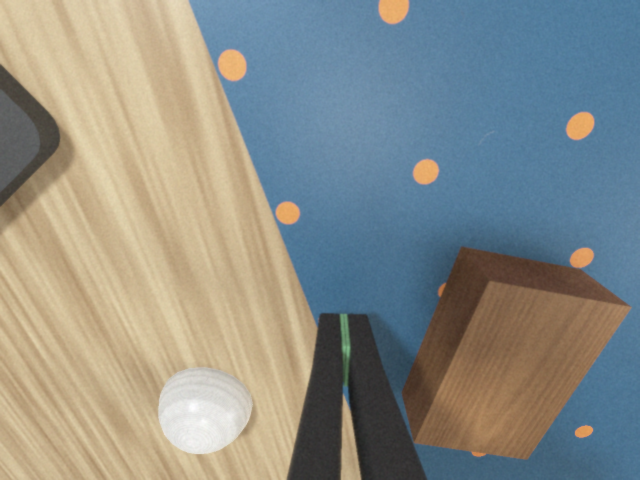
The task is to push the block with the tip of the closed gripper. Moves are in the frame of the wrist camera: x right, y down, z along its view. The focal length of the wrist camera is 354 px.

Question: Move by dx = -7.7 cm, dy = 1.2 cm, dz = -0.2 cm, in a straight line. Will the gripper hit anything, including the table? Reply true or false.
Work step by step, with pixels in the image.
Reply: Path of the gripper's tip: [342, 332] to [146, 363]
Height above the table: 1.4 cm to 2.2 cm
Nothing is in the way.
Answer: false

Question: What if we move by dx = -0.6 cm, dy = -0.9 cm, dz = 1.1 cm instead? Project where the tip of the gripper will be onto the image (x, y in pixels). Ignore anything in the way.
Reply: [327, 304]

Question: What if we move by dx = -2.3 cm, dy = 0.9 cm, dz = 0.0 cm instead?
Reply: [284, 354]
